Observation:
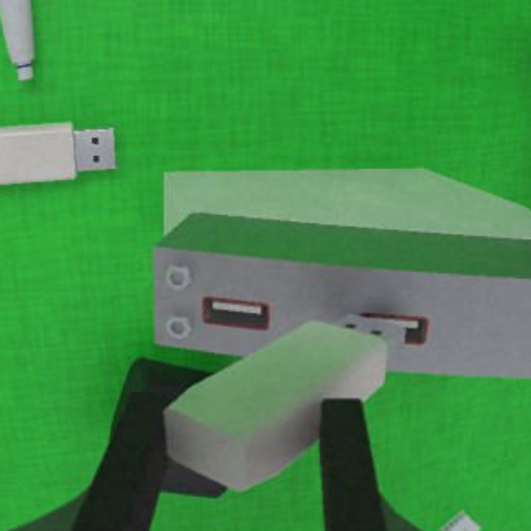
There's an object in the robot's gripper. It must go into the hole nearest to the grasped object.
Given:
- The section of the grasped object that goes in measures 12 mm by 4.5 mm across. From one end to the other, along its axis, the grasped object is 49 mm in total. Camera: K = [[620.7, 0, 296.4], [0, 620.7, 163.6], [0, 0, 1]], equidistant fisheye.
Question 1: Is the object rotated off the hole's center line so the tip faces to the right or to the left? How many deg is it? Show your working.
Tip at [376, 330]
30 mm back along its center line: [287, 393]
If it were straight, that would be at [375, 416]
The difference has a component of 89.1 px to the left
At about 6.78 px/mm, that's 89.1 / 6.78 = 13.1 mm
Its back end leans asin(13.1 / 30) = 26° that way, so its tip points to the right
Answer: 26° right
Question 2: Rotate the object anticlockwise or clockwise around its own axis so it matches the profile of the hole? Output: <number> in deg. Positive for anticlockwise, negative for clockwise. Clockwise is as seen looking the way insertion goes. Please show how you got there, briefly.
Across its tip, its midline runs from [348, 323] to [405, 337]
Matched to the hole, that would run from [348, 322] to [405, 338]
So it's rolled about 2° anticlockwise
Answer: -2
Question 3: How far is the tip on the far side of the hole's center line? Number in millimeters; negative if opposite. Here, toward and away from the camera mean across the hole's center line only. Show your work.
Tip at [376, 330], hole at [392, 329]
Gap along the axis ≈ 2.8 mm
Pushed straight in, it lands at [376, 324]
Its miss has a component of 5.3 px nearer to the camera
Scale that way ≈ 4.64 px/mm
Offset = 5.3 / 4.64 = 1.1 mm
Answer: -1.1
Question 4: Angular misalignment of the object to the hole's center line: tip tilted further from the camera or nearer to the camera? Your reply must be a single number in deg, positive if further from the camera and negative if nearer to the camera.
+5
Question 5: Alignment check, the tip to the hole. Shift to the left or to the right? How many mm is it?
3.2 mm right
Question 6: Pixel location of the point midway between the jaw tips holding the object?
[245, 423]
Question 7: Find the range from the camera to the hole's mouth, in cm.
12.2 cm
